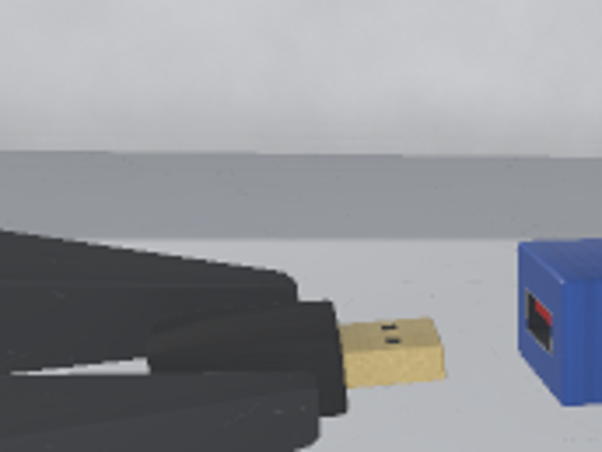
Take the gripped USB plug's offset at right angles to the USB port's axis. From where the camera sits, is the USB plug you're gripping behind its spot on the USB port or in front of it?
Behind
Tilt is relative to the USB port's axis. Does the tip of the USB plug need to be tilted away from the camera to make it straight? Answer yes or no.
yes
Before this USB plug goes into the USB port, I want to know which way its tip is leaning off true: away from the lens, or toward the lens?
Toward the lens
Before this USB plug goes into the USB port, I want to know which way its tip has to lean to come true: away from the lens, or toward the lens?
Away from the lens
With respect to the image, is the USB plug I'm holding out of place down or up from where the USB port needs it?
down
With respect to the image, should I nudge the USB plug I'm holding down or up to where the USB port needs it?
up
